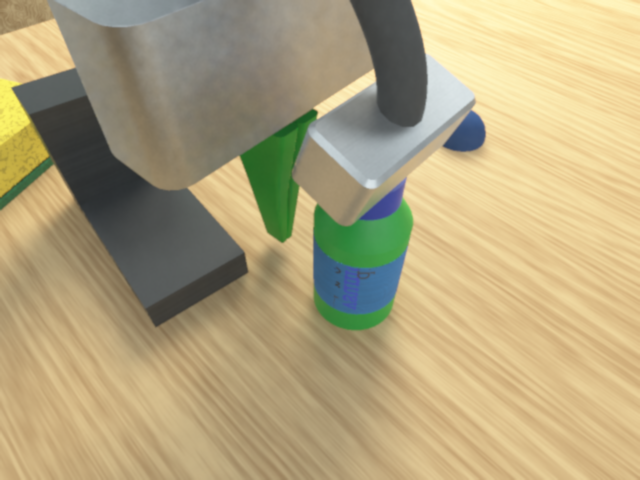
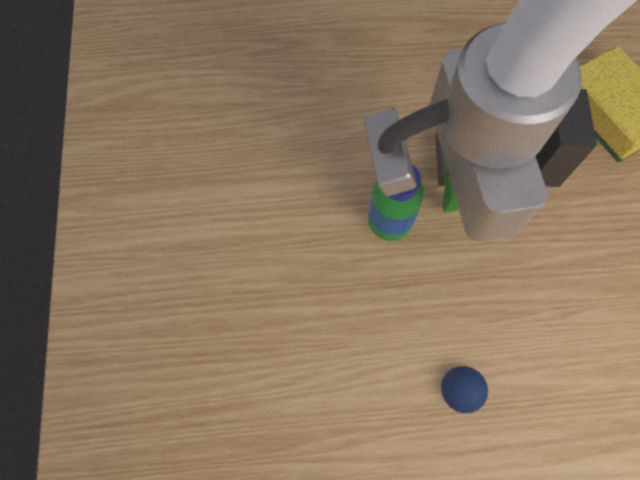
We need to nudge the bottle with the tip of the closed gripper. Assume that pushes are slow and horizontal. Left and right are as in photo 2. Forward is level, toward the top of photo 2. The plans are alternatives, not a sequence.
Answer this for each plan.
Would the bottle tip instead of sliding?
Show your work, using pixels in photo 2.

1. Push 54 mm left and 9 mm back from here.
Center of mass: (395, 202)
Path: (449, 208) to (388, 218)
The push is 6 mm up, and the edge of the base is 20 mm past the center of mass.
Tipping takes table friction over about 3.3, and most tables have less.
Answer: No

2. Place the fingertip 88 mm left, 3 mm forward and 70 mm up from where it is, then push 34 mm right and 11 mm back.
Center of mass: (395, 202)
Path: (352, 168) to (398, 181)
The push is 75 mm up, and the edge of the base is 20 mm past the center of mass.
Tipping takes table friction over about 0.3, and most tables have more.
Answer: Yes
